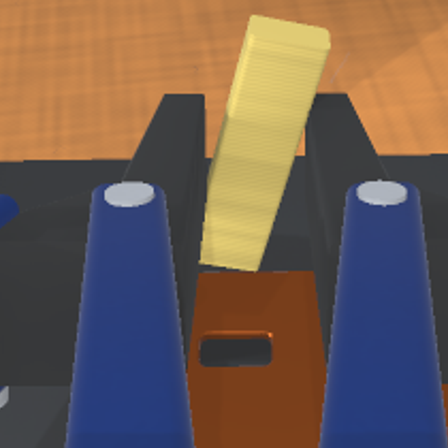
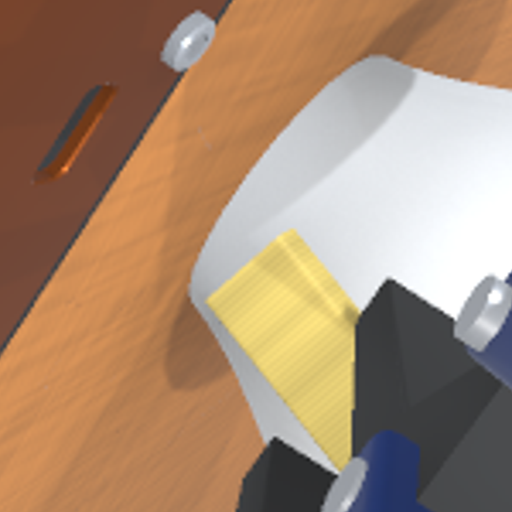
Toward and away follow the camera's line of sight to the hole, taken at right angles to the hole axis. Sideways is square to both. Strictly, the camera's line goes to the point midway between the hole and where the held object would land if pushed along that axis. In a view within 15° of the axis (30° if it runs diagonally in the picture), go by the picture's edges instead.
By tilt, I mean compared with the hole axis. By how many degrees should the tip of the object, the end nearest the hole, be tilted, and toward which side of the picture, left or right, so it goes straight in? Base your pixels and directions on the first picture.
14° to the right

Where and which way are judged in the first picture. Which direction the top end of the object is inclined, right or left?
It is inclined to the right.

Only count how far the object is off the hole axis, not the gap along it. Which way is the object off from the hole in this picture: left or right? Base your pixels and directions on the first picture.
left

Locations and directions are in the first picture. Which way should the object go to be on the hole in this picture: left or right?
right

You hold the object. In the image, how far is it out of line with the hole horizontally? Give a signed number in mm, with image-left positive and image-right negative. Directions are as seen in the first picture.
+1.0 mm

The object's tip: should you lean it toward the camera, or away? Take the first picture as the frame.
away

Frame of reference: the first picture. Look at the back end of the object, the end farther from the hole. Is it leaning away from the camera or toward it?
Away

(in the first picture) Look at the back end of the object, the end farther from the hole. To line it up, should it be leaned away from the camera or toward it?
Toward it
